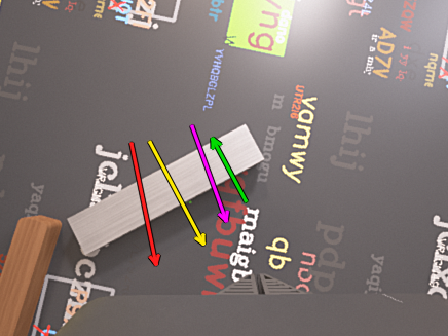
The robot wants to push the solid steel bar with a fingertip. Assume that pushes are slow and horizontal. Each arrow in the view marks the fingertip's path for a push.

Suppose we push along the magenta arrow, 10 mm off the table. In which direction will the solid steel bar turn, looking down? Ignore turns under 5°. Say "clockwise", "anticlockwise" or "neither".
clockwise

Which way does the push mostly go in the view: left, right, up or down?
down
